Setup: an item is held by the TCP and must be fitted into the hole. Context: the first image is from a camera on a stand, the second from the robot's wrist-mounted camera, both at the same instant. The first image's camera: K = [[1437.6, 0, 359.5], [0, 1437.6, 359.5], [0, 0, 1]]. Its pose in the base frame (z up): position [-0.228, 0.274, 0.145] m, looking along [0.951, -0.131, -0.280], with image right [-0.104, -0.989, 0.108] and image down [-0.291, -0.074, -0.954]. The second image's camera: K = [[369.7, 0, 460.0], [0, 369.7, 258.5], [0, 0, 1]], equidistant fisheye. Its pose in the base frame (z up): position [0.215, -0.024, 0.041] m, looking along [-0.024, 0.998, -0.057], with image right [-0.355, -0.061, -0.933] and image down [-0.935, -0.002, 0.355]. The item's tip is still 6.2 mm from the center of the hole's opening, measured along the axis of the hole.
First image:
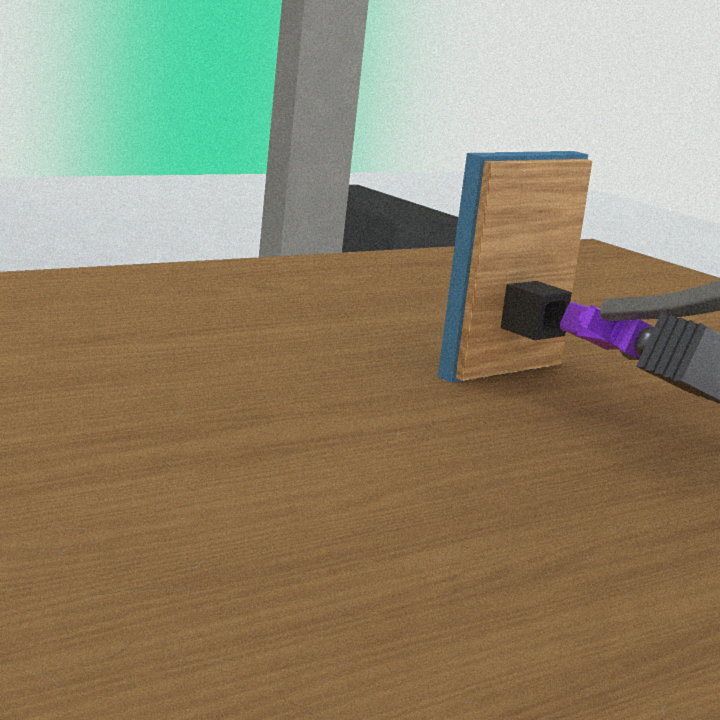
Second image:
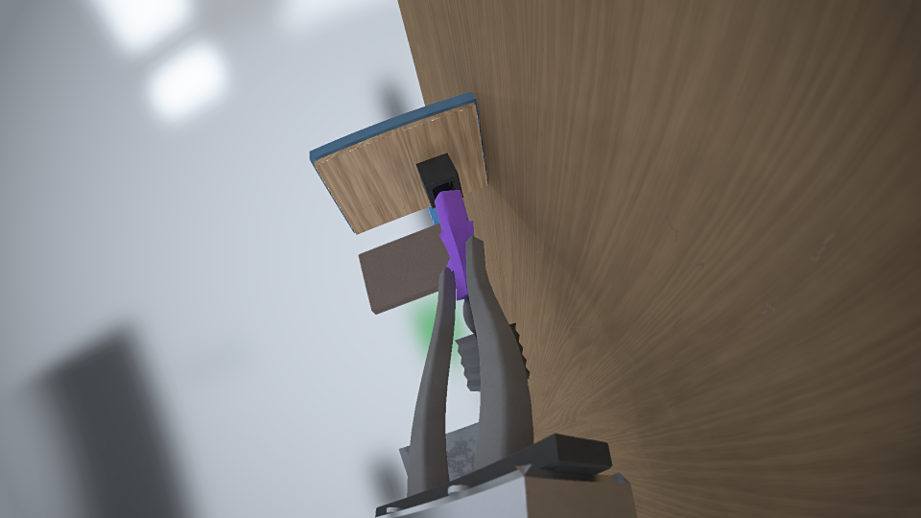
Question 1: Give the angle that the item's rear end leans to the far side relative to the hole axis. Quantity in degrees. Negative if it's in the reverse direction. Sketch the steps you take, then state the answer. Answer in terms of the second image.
If it were straight, the item would be seen about 46° from end-on
It's seen about 66° from end-on
Its rear end leans 66 - 46 = 20° to the far side, so its tip points to the near side
Final answer: +20
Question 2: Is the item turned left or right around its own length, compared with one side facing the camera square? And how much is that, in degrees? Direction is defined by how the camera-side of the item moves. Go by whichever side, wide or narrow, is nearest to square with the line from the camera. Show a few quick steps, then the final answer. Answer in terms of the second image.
Across its tip, its midline runs from (436, 196) to (457, 194)
Square to the camera, that would run from (436, 198) to (457, 192)
So it's rolled about 25° right
Final answer: right, 25 degrees
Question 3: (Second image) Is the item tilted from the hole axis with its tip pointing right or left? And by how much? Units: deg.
right, 9 degrees
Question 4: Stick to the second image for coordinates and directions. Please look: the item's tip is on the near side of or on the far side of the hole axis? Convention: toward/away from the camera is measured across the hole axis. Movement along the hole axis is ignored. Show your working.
The second image: tip at (447, 195), hole at (445, 192)
The first image: tip at (575, 319), hole at (554, 316)
Let g be the gap along the axis, d the offset away from the second image's camera, and s the offset to the right in the second image
s ≈ 0.2 mm
In the second image it looks 1.8 mm out along the axis: 0.72 g + 0.7 d = 1.8
In the first image it looks 7.1 mm out along the axis: 0.79 g - 0.56 d + 0.25 s = 7.1
Solving: g = 6.2 mm, d = -3.8 mm
Final answer: near side
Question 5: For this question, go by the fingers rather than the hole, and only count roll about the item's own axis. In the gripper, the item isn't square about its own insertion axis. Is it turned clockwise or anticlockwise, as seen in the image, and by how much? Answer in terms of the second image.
anticlockwise, 22°
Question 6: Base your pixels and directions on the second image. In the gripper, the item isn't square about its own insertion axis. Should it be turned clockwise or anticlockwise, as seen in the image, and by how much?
clockwise, 22°
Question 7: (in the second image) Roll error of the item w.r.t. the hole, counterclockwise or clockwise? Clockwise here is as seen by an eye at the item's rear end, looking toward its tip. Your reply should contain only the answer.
clockwise
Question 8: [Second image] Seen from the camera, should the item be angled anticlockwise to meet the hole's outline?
Yes
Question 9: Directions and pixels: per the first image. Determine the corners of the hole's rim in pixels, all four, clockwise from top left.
(546, 302), (566, 300), (562, 330), (541, 332)
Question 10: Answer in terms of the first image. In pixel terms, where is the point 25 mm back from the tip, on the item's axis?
(613, 332)
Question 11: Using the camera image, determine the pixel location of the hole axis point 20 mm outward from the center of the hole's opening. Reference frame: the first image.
(598, 331)
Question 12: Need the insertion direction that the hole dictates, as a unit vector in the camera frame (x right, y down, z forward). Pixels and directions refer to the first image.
[-0.66, -0.28, 0.70]
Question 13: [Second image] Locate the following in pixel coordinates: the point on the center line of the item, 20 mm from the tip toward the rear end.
(458, 237)
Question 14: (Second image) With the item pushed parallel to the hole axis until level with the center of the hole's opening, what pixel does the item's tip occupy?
(443, 186)
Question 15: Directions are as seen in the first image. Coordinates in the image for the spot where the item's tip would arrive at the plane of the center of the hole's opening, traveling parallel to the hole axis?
(561, 314)
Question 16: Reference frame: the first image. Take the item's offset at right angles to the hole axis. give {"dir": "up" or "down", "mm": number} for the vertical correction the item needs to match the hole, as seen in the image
{"dir": "down", "mm": 1.4}
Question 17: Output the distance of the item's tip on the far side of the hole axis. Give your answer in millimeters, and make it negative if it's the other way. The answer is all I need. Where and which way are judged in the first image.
+3.5
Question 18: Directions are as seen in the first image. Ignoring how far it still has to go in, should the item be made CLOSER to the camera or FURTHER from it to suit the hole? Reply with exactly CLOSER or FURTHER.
CLOSER
